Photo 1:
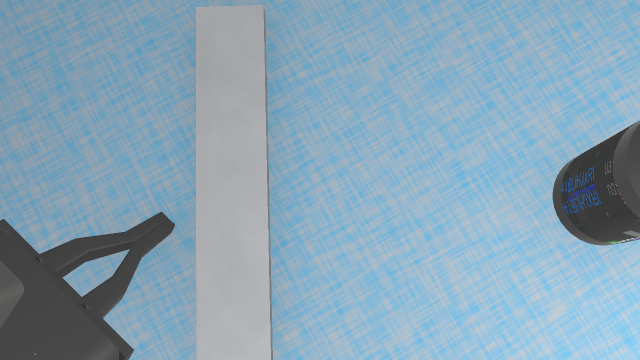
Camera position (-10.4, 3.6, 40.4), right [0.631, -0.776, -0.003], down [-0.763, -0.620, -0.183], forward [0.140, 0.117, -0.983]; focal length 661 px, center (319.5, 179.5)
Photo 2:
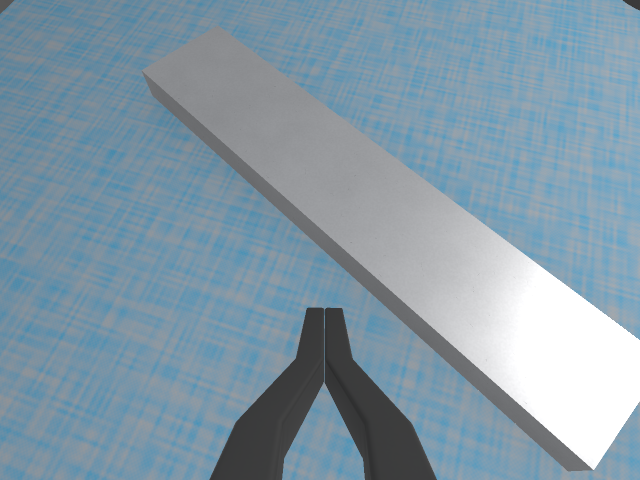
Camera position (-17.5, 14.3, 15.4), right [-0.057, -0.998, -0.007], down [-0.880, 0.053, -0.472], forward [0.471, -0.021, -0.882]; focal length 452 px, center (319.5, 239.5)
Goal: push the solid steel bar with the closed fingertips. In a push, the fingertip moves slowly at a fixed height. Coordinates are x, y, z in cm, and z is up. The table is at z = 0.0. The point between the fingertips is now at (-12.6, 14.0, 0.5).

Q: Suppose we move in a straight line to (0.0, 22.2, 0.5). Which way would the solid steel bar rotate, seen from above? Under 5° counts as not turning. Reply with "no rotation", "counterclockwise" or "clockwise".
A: no rotation
